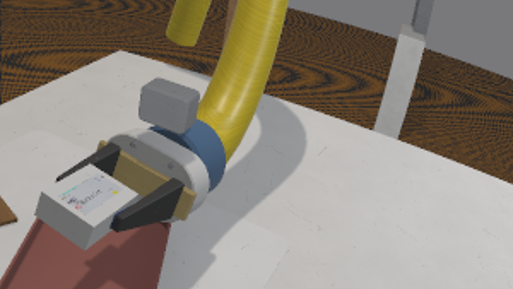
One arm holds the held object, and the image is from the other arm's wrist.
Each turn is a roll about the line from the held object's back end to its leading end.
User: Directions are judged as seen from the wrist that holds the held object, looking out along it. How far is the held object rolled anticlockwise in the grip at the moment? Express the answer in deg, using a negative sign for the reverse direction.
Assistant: 4
